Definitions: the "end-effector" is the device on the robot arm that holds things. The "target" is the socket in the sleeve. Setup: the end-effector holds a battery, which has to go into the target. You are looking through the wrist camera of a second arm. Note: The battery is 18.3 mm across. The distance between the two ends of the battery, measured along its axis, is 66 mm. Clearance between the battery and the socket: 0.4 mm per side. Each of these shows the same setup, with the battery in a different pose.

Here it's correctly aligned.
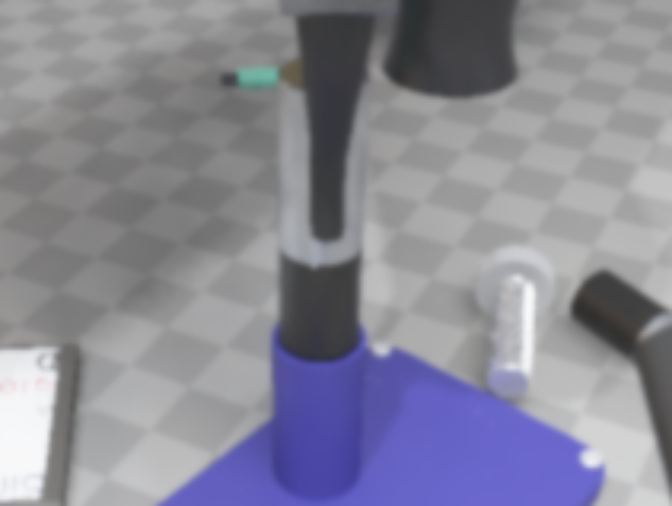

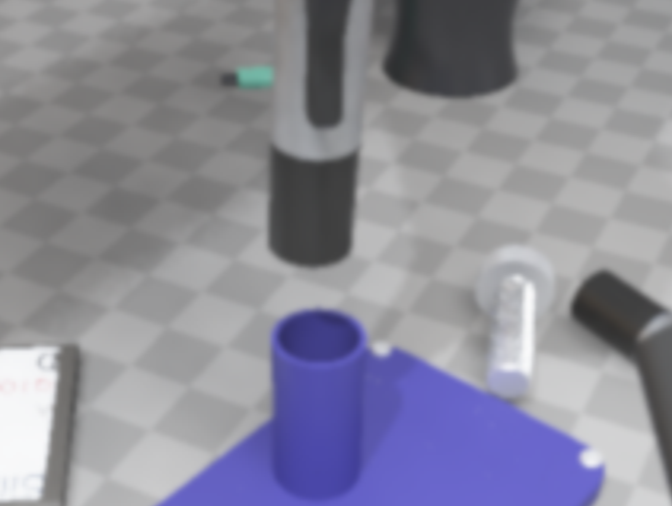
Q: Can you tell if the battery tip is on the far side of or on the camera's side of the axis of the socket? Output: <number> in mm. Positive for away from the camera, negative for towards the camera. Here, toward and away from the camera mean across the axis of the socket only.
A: -1.7
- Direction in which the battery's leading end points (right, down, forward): [-0.03, 0.80, 0.60]

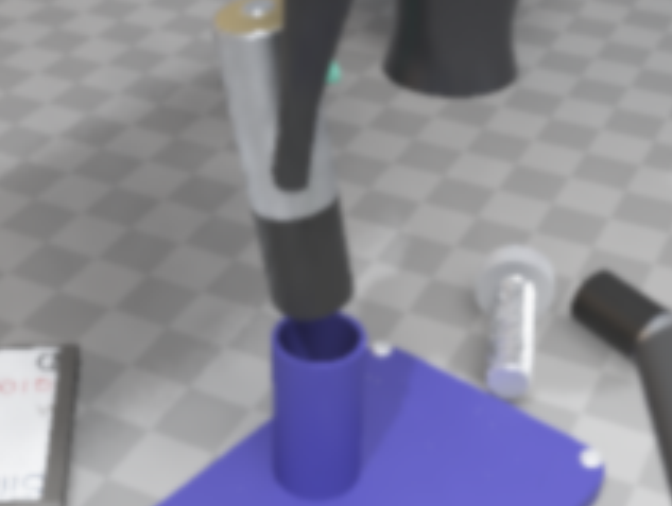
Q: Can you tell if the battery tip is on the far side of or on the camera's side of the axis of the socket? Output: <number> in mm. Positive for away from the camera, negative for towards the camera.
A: -5.7
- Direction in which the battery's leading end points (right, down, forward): [0.17, 0.78, 0.61]

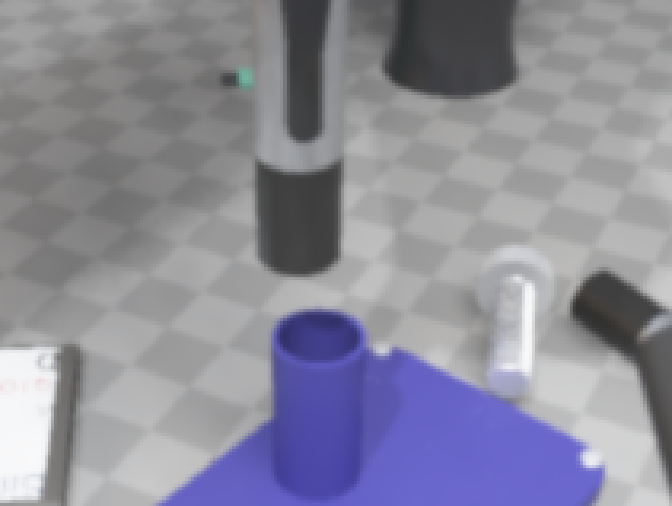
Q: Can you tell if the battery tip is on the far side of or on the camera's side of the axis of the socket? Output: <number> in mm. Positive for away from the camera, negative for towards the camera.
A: 0.0
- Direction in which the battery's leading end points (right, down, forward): [0.00, 0.79, 0.62]

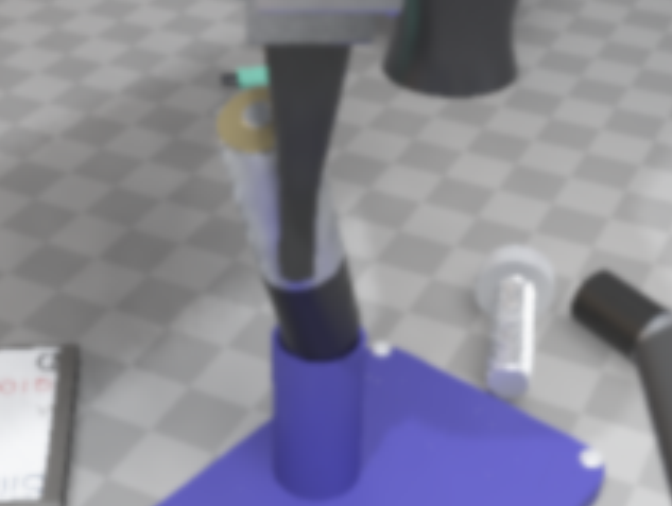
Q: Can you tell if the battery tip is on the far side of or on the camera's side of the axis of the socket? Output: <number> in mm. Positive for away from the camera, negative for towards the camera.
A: -2.6
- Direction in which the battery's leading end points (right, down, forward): [0.19, 0.57, 0.80]

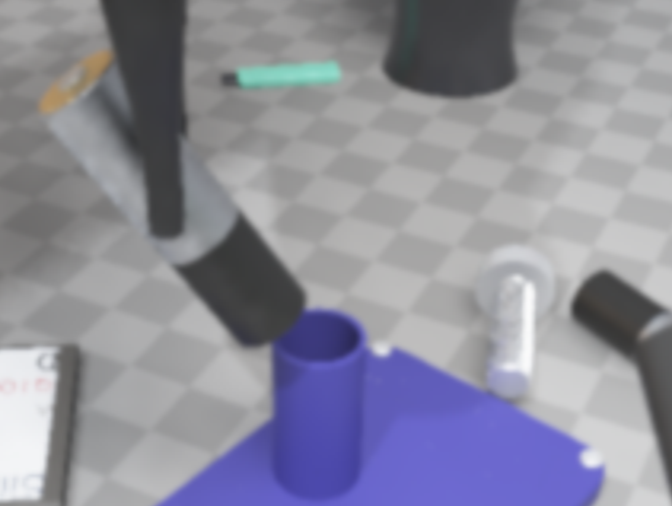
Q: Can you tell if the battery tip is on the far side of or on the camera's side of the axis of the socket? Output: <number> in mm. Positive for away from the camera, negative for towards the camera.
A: -13.2
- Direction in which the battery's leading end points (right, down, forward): [0.55, 0.66, 0.51]

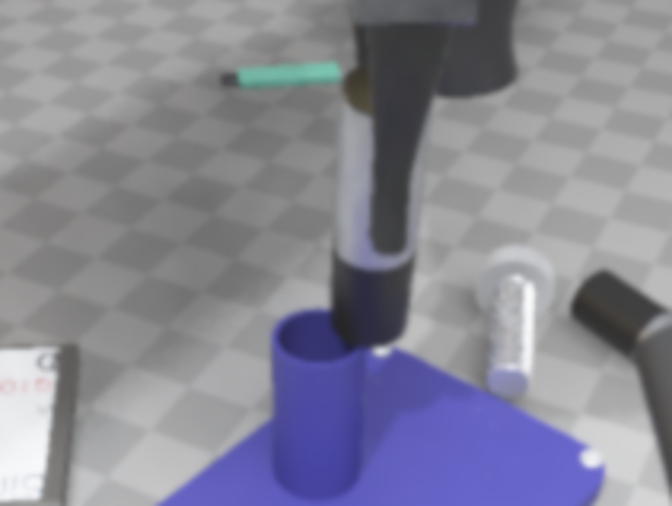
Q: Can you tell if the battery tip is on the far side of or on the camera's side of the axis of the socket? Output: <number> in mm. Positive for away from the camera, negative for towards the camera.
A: +3.9
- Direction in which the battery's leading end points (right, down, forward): [0.00, 0.66, 0.75]

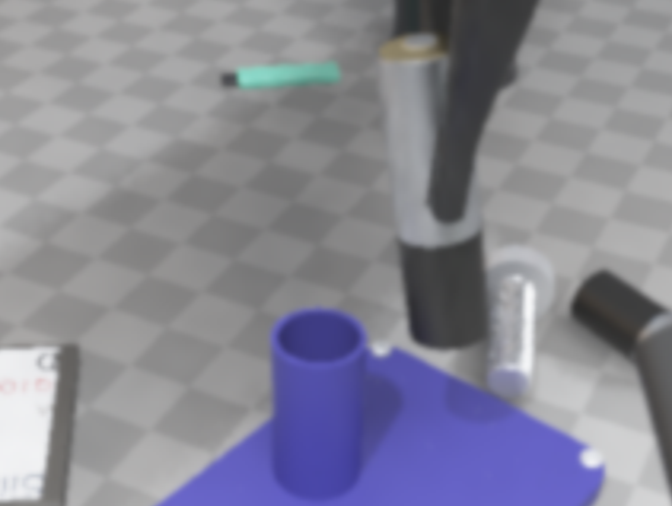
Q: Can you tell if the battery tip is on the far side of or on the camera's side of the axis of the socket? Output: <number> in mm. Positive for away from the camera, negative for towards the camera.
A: -1.0
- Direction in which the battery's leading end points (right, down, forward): [0.16, 0.86, 0.49]
